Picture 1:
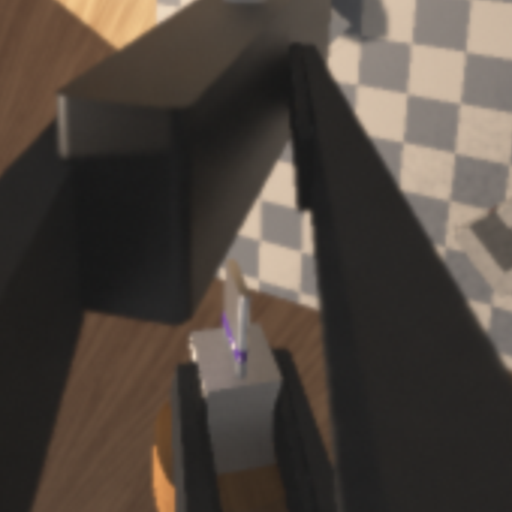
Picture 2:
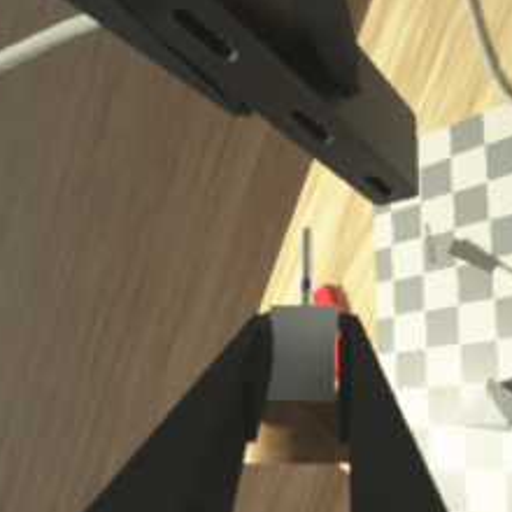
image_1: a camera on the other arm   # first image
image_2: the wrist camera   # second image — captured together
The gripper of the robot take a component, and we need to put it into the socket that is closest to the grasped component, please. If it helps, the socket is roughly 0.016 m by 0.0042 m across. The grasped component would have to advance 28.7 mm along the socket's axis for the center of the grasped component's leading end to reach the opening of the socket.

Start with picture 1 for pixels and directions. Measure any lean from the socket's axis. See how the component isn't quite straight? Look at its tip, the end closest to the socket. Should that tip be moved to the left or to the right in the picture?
Left
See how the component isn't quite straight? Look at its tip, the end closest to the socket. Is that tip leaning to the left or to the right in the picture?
Right
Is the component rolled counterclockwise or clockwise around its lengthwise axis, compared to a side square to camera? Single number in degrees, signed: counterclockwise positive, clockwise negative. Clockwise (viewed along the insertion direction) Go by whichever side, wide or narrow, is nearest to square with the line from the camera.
-15
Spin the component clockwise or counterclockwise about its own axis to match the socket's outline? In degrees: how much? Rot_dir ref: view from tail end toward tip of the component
Counterclockwise, 29°
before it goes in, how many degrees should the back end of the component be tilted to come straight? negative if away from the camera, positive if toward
+3°
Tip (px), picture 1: [238, 277]
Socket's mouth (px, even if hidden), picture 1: [242, 145]
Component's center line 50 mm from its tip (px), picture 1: [228, 469]
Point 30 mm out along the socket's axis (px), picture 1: [240, 283]
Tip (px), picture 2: [308, 235]
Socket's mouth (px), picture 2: [310, 128]
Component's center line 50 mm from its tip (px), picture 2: [303, 442]
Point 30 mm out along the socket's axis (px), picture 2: [310, 239]
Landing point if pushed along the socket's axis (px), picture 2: [308, 129]
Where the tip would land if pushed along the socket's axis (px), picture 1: [239, 145]
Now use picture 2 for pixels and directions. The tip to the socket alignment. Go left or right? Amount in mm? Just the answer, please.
Right, 0.4 mm
